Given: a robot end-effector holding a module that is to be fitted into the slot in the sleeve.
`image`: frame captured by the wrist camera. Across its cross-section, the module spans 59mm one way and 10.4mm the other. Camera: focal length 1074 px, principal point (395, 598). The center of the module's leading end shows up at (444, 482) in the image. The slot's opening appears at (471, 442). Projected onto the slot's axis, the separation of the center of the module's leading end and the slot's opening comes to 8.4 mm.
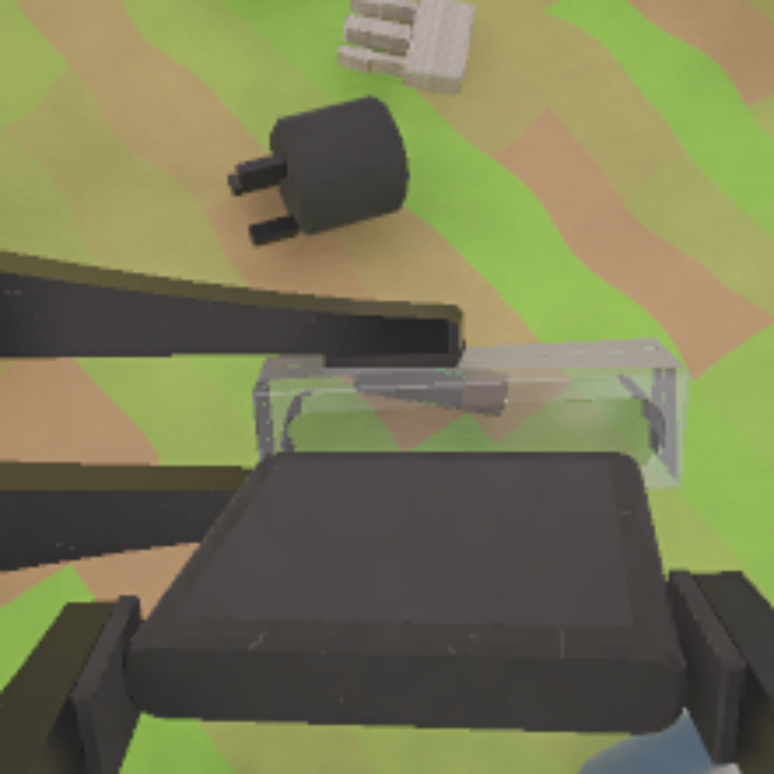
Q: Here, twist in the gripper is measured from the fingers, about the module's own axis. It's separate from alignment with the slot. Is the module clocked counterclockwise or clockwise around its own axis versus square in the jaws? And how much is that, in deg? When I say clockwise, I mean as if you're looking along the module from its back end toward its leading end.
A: 0.0°
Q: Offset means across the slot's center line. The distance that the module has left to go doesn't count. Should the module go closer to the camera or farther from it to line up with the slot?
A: Closer
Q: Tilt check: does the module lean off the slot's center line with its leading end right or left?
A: right
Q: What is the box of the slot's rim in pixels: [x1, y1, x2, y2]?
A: [280, 398, 661, 485]
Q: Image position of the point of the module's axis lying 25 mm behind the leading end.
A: (427, 549)
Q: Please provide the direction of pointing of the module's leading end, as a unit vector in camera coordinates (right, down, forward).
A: [0.13, -0.45, 0.89]
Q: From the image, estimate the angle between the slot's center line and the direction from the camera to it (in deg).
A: 18.7
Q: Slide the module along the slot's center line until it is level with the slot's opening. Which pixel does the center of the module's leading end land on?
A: (441, 464)
